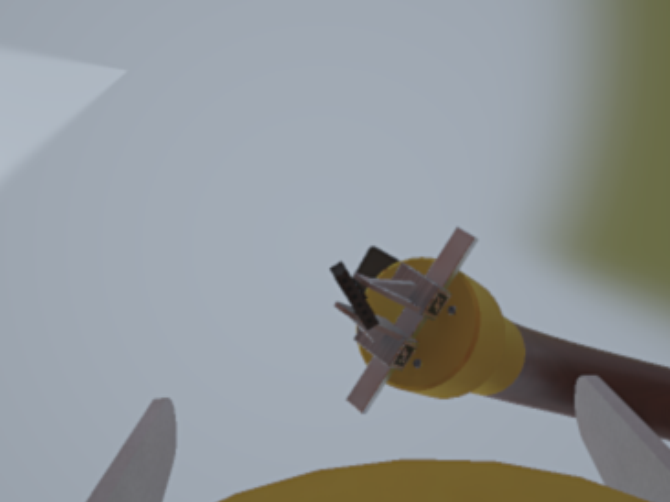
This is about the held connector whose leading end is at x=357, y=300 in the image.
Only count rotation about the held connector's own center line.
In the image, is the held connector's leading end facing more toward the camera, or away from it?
Toward
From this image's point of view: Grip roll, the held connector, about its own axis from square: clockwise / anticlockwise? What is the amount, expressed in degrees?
Clockwise, 25.8°
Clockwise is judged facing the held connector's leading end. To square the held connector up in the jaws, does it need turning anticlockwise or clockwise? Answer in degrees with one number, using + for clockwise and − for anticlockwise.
-25.8
